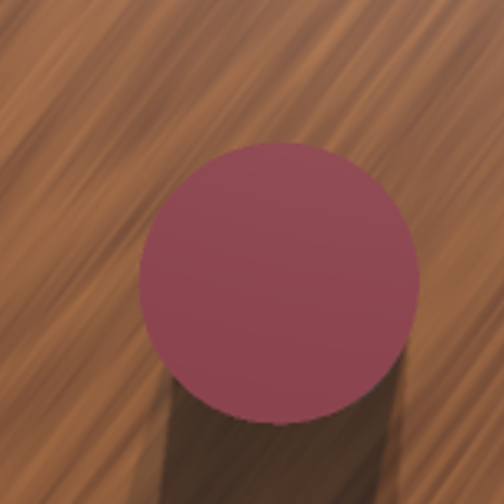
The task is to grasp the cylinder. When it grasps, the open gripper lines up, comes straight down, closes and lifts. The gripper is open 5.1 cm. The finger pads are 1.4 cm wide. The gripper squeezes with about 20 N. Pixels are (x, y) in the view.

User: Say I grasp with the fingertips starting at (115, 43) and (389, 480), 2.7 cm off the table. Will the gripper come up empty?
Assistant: No
